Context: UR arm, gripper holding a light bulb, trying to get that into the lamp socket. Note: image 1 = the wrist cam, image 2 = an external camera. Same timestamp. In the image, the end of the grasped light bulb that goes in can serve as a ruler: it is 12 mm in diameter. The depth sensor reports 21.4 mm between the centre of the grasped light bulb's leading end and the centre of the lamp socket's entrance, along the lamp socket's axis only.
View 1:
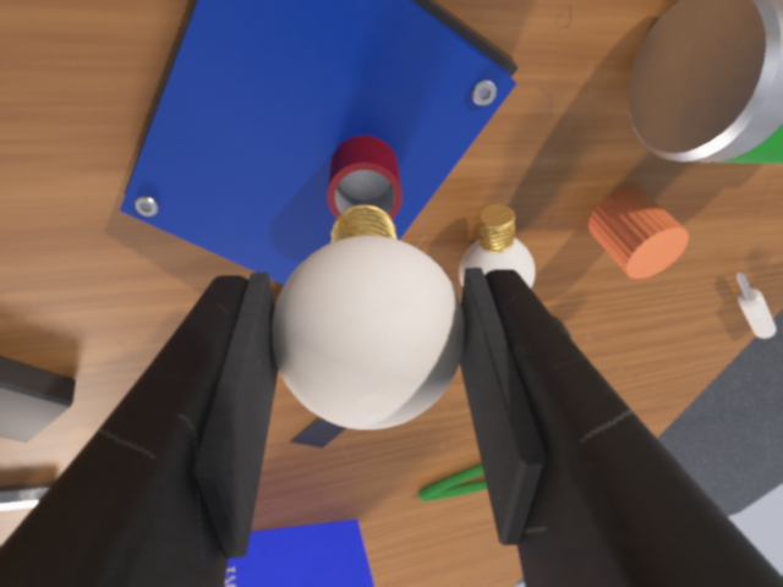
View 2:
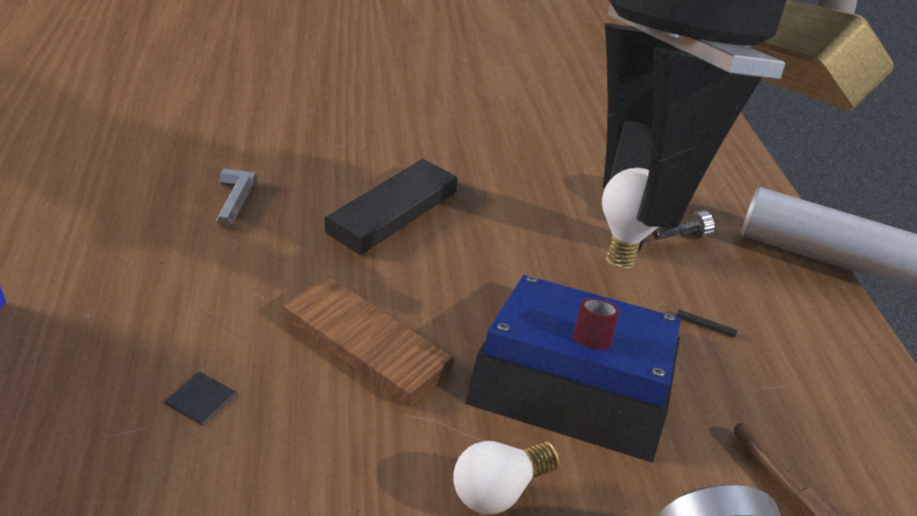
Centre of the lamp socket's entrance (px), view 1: [364, 198]
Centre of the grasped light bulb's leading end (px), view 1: [363, 231]
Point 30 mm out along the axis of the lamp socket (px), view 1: [366, 276]
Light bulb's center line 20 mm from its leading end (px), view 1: [367, 298]
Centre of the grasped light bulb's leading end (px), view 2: [619, 262]
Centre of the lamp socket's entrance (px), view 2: [600, 307]
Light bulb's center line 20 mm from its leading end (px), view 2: [631, 219]
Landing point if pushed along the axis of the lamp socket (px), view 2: [608, 307]
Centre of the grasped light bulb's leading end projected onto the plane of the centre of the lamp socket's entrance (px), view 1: [362, 181]
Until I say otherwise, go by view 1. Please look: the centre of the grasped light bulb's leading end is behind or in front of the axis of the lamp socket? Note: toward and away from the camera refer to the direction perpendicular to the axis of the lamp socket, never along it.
In front
